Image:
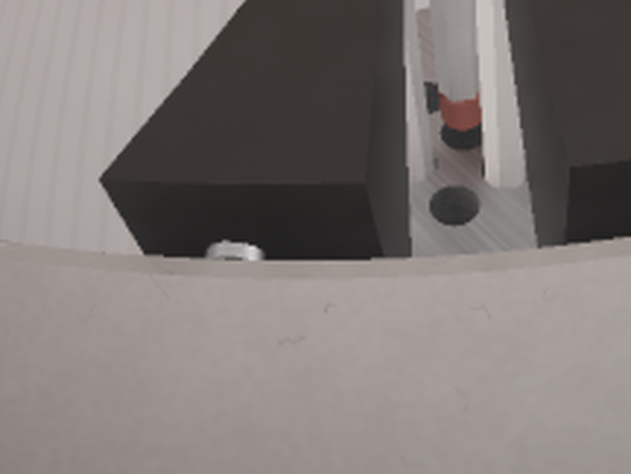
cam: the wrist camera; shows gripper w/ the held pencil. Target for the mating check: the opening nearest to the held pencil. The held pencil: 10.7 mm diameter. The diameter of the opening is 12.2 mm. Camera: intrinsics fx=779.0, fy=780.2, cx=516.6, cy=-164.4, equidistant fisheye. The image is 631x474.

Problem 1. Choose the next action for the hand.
It's lined up and straight, so slide it straight in.
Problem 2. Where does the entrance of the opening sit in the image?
(463, 132)
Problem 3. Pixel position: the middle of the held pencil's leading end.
(462, 116)
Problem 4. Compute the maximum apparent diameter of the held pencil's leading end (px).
34 px
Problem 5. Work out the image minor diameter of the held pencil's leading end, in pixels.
25 px
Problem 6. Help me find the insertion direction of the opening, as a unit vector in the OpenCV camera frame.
[0.01, 0.88, 0.47]
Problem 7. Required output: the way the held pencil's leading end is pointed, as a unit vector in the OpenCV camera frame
[0.01, 0.88, 0.47]
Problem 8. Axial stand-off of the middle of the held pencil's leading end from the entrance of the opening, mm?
6 mm
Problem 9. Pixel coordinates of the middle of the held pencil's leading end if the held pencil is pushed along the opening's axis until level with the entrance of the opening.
(463, 132)
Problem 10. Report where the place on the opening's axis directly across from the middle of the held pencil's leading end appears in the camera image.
(462, 116)
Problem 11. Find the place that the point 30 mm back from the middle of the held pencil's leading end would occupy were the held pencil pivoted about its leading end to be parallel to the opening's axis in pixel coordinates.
(455, 30)
